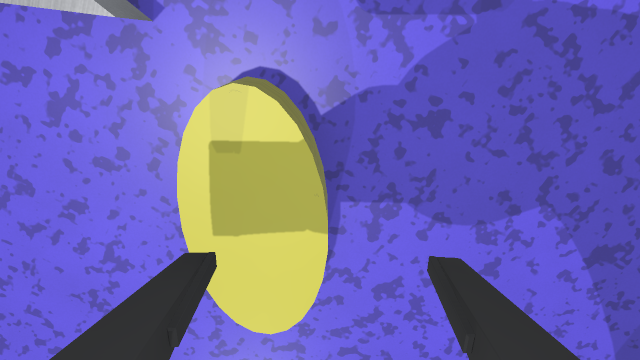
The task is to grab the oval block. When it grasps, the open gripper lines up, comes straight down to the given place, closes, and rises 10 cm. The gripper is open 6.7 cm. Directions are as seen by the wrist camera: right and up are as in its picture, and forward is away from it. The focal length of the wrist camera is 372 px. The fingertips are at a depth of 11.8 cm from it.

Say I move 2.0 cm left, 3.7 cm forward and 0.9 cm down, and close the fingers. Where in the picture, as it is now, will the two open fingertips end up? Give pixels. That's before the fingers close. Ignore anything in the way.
(194, 260) and (354, 264)

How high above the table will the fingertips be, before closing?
0.7 cm

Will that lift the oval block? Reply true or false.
true

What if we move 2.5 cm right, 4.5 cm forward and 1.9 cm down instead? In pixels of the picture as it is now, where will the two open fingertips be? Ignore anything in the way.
(300, 280) and (454, 283)

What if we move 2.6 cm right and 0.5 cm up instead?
(299, 242) and (510, 246)
